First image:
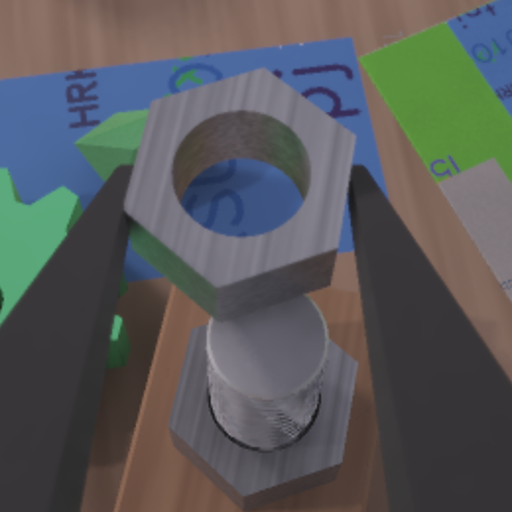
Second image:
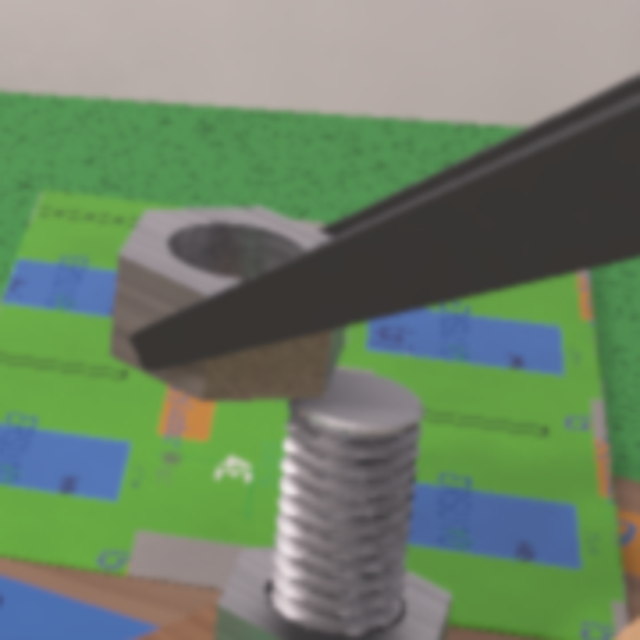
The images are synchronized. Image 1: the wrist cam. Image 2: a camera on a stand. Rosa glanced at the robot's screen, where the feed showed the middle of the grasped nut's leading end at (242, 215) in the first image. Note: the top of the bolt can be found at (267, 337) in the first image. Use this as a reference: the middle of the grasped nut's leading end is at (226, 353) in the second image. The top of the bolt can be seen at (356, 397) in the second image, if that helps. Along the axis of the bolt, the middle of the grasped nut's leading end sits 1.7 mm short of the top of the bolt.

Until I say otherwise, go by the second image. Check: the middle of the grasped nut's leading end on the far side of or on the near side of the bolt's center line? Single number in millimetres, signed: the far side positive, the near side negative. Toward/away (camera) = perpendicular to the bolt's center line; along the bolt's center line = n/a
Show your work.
The second image: lower end at (226, 353), bolt at (356, 397)
The first image: lower end at (242, 215), bolt at (267, 337)
Let g be the gap along the axis, d the offset away from the second image's camera, and s the offset to the right in the second image
s ≈ -15.6 mm
In the second image it looks 3.1 mm out along the axis: 0.9 g + 0.43 d + 0.01 s = 3.1
In the first image it looks -4.3 mm across the axis (right is positive): 0.86 d + 0.5 s = -4.3
Solving: g = 1.7 mm, d = 4.1 mm
Final answer: 4.1

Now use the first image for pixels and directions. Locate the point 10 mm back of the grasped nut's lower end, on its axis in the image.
(241, 184)

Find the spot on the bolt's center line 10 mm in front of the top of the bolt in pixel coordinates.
(269, 311)

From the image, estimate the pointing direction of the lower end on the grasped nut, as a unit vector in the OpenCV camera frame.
[-0.01, 0.47, 0.88]

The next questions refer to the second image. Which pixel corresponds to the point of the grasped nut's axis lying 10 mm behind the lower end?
(234, 278)

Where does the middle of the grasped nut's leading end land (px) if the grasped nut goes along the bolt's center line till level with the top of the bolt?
(225, 365)

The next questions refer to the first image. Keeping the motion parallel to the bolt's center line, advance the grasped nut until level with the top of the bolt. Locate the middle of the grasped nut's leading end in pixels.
(242, 221)

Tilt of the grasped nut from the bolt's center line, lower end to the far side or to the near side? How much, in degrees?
1° to the far side
